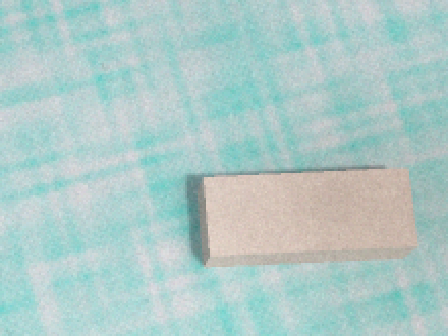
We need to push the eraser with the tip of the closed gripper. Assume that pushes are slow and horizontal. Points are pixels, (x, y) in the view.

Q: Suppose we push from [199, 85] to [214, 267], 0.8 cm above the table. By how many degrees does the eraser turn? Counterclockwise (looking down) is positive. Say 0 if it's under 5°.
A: 50
